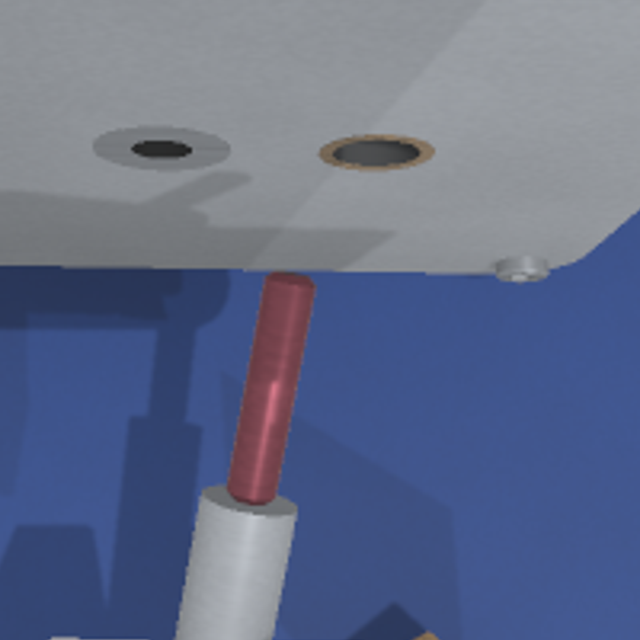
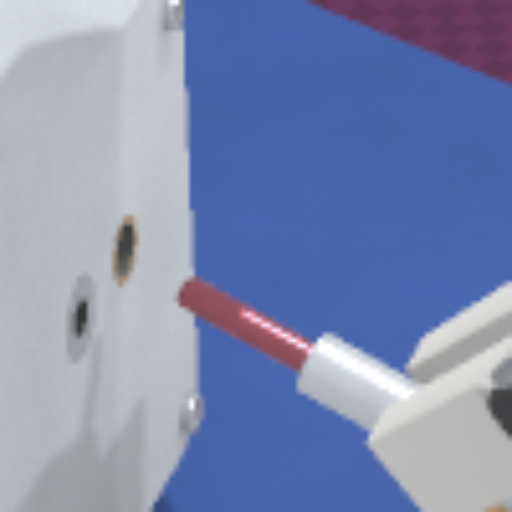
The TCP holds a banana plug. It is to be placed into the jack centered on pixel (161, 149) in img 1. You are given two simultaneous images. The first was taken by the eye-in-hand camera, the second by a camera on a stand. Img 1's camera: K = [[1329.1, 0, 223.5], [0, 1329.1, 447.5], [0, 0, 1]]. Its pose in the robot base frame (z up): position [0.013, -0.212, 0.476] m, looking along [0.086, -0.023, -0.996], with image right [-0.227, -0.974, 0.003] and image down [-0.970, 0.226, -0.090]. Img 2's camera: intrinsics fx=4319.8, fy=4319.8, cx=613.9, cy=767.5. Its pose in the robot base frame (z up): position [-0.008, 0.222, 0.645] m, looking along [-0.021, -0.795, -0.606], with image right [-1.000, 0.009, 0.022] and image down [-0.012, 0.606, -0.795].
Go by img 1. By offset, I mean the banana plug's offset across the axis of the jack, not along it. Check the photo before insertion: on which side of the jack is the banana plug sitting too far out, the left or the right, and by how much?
The right, 10.0 mm
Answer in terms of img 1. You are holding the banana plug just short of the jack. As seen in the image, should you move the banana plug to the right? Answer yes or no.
No
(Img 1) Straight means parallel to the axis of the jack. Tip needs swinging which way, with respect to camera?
Away from the camera.
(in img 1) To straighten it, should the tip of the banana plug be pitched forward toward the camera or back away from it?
The tip should be pitched back away from the camera.
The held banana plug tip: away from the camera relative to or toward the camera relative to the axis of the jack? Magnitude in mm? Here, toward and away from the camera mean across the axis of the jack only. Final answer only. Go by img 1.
Away, 0.3 mm
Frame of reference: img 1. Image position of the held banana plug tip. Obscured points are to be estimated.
[292, 273]
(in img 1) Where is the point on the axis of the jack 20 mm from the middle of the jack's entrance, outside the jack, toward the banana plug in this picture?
[156, 411]
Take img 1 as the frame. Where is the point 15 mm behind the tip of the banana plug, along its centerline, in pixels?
[256, 463]
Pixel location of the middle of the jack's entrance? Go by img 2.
[80, 318]
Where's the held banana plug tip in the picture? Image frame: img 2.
[183, 288]
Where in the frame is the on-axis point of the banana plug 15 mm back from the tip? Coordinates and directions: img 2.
[291, 349]
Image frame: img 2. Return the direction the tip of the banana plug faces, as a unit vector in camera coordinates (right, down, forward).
[-0.87, -0.49, 0.09]
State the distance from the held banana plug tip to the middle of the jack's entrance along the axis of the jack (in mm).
9.4 mm
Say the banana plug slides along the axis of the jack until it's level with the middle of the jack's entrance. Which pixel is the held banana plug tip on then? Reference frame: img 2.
[108, 277]
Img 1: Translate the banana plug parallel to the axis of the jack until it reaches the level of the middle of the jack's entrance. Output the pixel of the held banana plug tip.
[293, 152]
